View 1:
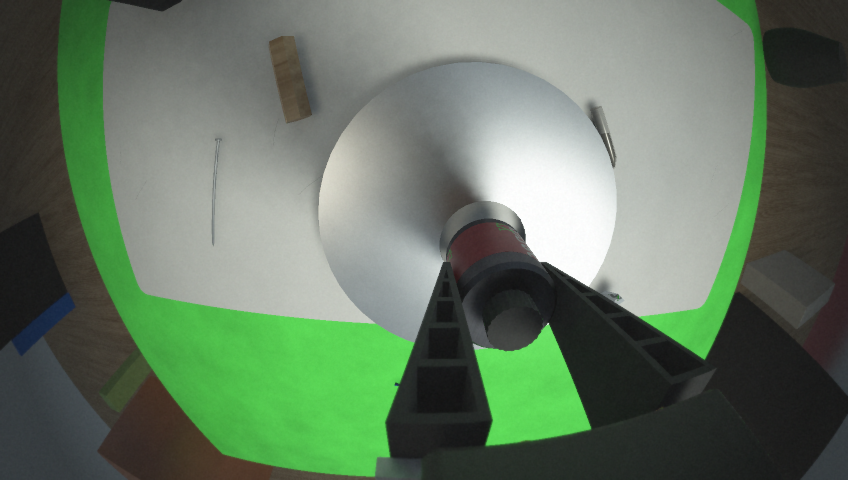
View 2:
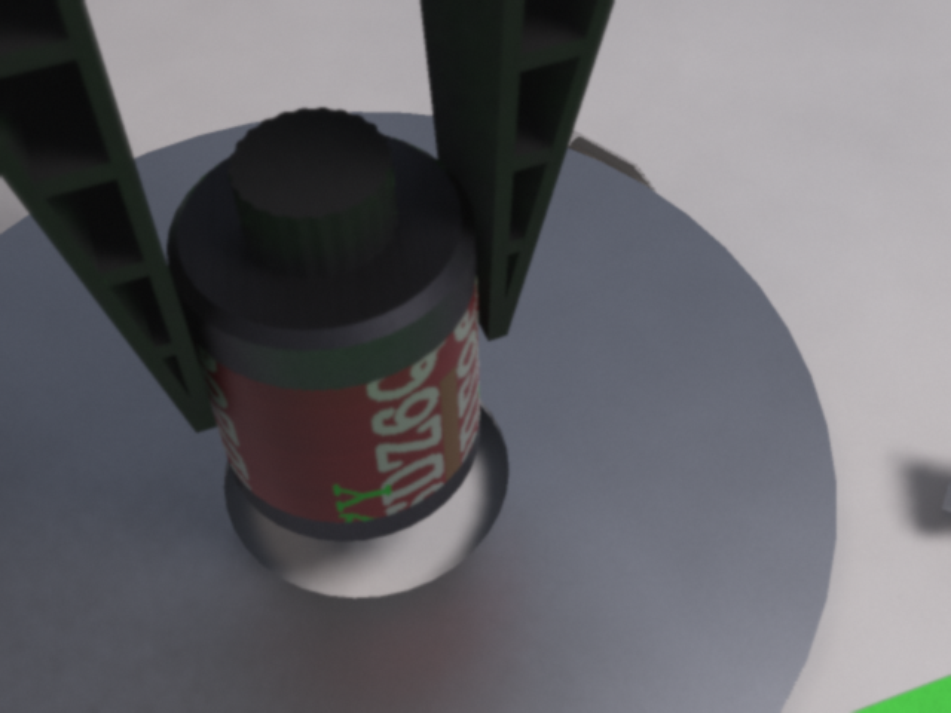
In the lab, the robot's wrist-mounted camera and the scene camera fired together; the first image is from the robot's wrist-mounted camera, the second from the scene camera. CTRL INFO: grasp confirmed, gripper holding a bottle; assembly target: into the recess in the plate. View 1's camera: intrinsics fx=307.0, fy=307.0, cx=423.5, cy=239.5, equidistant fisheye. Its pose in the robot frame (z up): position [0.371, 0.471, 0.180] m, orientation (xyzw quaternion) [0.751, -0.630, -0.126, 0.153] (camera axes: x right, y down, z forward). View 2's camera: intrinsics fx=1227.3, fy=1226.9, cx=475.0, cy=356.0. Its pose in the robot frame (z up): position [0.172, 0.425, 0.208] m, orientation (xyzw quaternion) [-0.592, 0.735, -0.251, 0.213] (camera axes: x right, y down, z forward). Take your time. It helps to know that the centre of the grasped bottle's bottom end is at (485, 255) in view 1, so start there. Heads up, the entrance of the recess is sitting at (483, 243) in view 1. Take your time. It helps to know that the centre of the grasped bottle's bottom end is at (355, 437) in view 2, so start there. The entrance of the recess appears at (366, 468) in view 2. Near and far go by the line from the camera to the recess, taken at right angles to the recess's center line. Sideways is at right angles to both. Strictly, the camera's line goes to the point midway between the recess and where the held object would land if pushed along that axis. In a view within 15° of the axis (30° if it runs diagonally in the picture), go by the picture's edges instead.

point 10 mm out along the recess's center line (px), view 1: (486, 250)
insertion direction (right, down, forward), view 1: [0.00, -0.39, 0.92]
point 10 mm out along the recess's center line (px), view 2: (362, 439)
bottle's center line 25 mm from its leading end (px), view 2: (341, 352)
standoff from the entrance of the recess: 13 mm
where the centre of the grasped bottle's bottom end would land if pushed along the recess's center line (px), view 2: (361, 476)
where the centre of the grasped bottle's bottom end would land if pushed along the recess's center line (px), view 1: (481, 245)
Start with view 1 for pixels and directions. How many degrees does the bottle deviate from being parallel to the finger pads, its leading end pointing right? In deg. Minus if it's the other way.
0
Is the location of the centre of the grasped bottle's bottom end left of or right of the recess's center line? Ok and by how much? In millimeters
2 mm left
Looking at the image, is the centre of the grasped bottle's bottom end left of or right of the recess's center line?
left
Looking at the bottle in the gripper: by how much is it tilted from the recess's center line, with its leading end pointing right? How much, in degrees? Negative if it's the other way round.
0
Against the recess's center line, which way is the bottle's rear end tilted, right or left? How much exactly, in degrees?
0 degrees
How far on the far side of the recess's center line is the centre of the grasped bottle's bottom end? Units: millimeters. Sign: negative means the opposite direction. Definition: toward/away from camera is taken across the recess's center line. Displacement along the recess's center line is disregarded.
0
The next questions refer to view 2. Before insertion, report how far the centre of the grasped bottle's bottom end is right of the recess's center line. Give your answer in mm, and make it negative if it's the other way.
-1
